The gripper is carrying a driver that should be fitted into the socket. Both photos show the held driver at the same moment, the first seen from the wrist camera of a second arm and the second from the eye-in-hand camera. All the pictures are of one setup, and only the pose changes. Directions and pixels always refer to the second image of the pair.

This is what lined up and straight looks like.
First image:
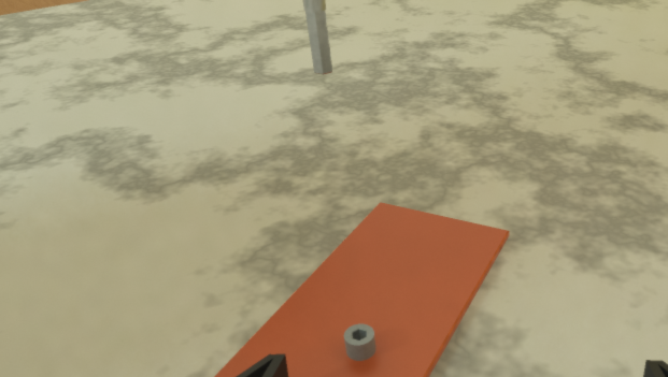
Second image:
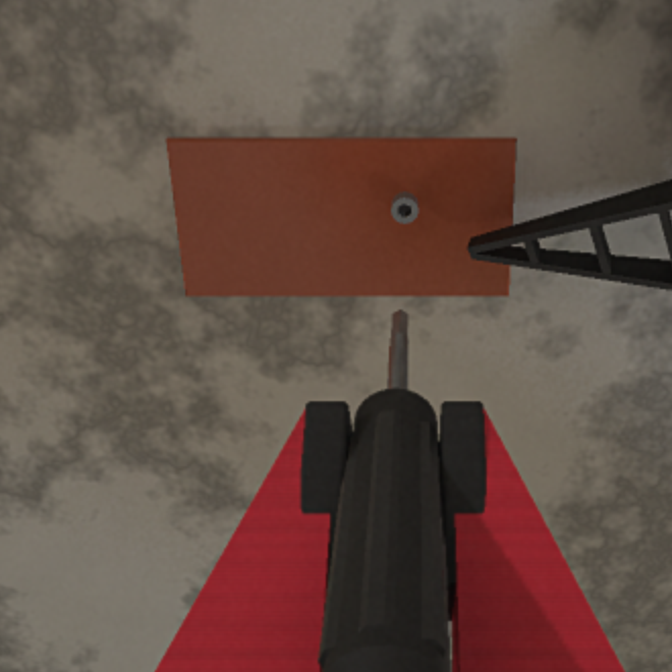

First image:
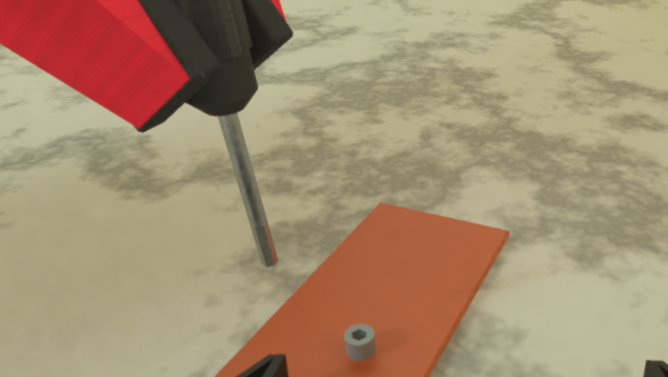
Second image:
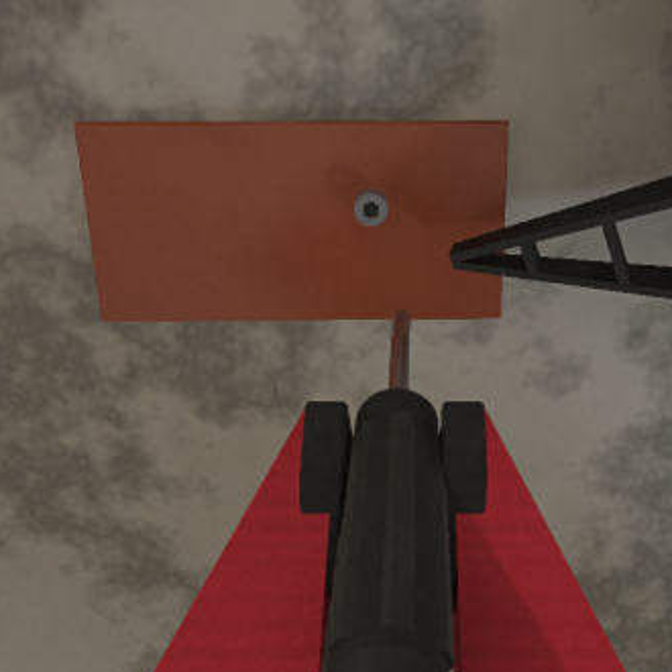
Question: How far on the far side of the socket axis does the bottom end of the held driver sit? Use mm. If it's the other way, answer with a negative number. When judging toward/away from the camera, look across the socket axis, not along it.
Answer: 15.1
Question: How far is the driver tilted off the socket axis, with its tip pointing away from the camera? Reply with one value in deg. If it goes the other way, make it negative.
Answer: -4
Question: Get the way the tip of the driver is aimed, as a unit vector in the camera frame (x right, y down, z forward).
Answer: [0.00, -0.41, 0.91]

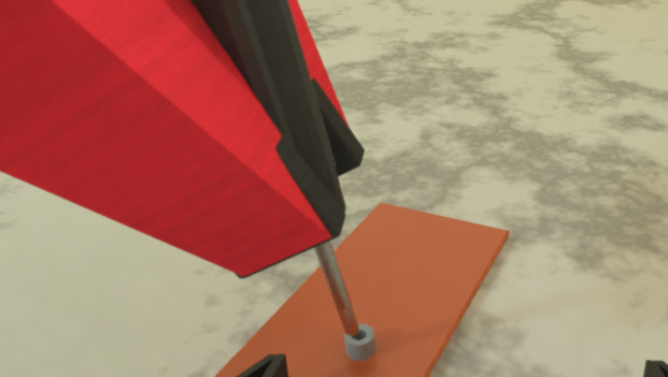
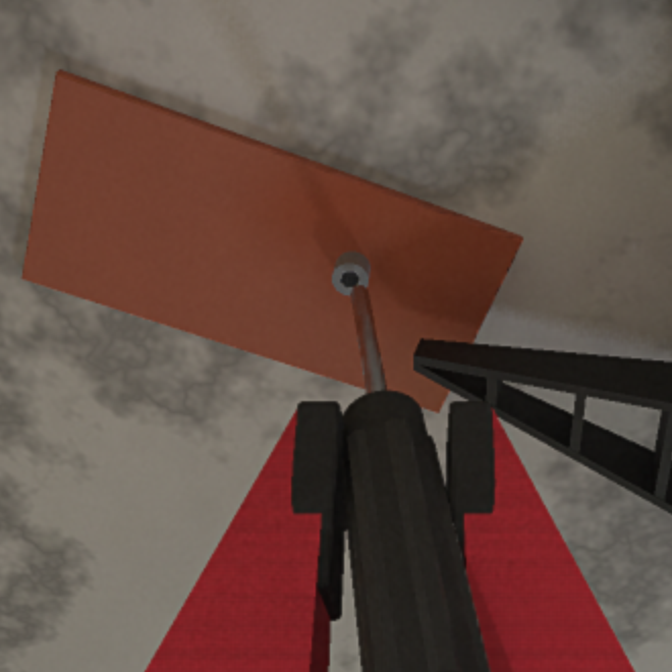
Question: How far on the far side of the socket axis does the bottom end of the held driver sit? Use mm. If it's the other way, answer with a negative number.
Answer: 0.4
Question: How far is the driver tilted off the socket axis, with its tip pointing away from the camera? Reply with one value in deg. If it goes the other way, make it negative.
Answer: -2
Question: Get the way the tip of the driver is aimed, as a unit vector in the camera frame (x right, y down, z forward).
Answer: [-0.15, -0.54, 0.83]

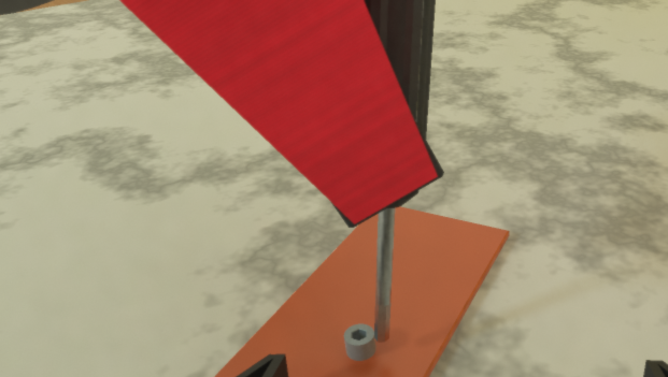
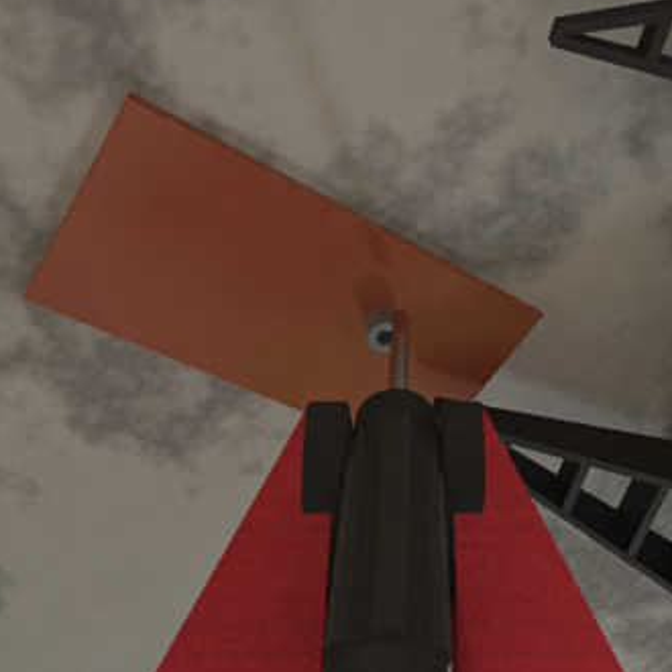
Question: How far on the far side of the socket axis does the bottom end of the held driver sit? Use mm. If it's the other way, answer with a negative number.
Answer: -4.4
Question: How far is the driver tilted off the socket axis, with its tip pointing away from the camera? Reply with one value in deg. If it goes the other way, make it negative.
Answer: 9
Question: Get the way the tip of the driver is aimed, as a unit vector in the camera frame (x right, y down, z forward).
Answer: [0.00, -0.41, 0.91]
